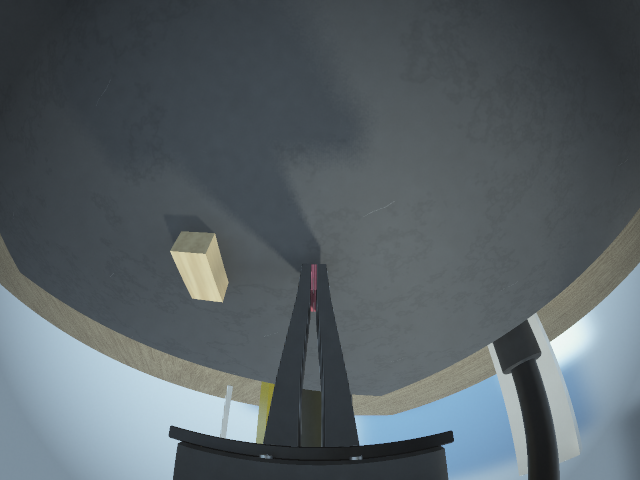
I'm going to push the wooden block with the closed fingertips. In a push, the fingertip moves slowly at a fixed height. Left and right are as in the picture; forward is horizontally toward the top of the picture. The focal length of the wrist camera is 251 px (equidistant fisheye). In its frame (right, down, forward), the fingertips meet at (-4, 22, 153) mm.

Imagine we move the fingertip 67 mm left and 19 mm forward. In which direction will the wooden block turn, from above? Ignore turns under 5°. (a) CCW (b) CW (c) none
a

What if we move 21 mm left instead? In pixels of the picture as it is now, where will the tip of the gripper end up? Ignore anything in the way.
(279, 276)

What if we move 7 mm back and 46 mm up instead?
(312, 351)

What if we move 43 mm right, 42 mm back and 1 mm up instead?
(372, 312)

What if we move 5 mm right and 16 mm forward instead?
(321, 257)

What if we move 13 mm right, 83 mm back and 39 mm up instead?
(331, 378)

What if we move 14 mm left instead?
(290, 276)
